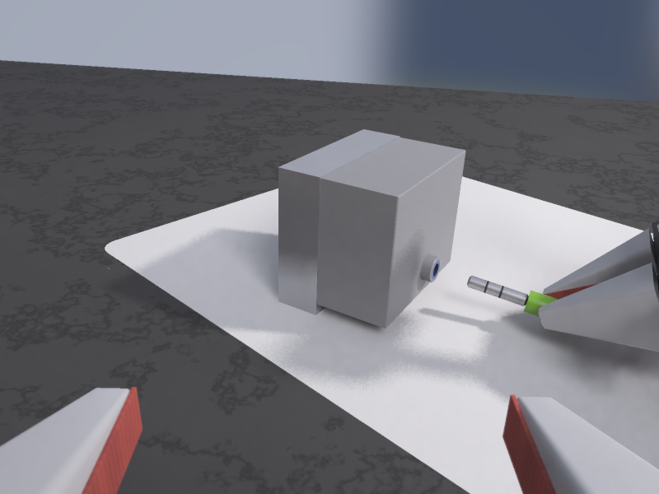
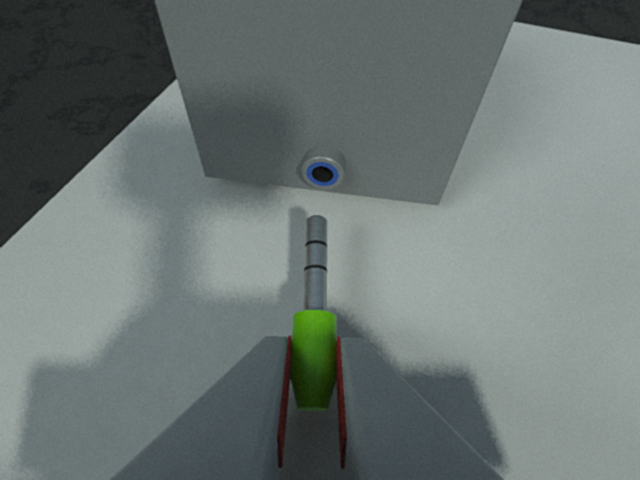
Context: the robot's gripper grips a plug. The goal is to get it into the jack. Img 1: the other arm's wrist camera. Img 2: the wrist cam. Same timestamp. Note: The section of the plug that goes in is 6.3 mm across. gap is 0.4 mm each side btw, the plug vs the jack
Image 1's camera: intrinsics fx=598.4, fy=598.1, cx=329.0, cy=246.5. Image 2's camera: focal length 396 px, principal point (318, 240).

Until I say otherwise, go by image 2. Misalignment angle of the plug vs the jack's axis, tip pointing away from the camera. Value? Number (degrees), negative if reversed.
-6

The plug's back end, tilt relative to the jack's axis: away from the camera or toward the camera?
Away

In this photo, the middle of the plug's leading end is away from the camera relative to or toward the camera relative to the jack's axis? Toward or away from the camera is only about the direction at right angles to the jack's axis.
Away

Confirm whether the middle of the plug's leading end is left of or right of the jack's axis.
Right

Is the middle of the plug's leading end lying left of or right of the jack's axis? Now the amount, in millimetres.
Right, 0.9 mm

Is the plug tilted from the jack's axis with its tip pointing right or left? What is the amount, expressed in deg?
Left, 8°

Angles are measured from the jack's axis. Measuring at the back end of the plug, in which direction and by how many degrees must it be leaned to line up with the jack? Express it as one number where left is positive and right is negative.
+8°
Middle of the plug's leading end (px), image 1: (468, 280)
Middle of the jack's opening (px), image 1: (435, 269)
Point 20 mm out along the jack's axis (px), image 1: (472, 280)
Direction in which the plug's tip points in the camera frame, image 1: [-0.90, -0.32, 0.29]
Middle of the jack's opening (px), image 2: (322, 174)
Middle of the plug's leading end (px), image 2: (316, 218)
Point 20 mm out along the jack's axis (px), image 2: (312, 222)
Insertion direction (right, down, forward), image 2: [0.14, -0.80, 0.59]
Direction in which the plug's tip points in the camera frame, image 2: [0.02, -0.87, 0.49]
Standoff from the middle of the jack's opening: 17.5 mm
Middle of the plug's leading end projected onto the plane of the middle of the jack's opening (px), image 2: (324, 177)
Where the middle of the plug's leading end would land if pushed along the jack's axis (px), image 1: (436, 271)
